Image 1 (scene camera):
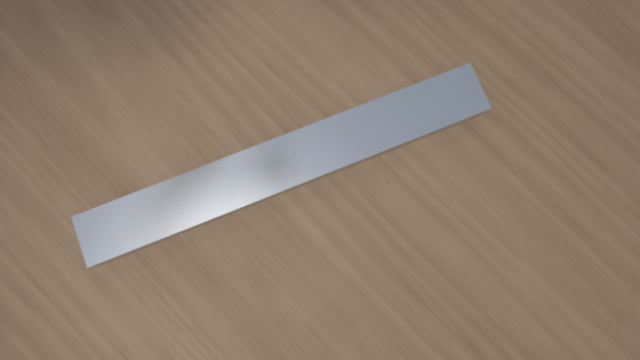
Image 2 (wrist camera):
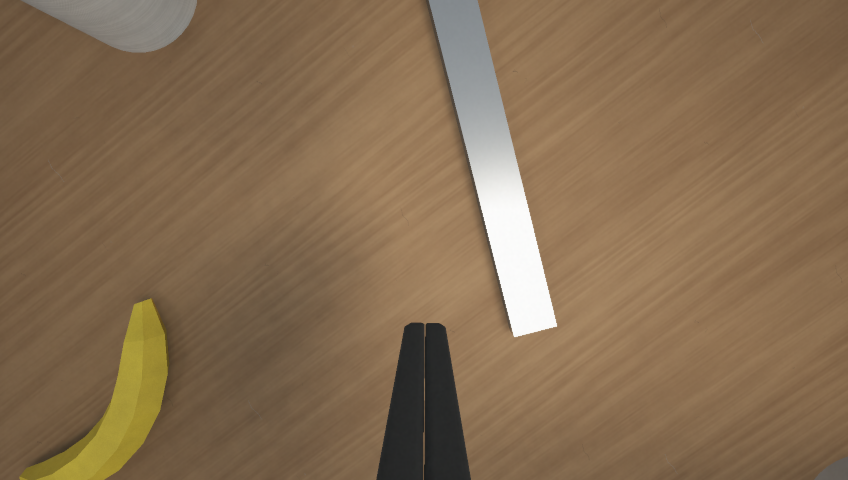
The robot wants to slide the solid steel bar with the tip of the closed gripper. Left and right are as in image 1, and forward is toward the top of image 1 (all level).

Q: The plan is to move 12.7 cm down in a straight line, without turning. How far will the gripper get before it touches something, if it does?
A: All the way
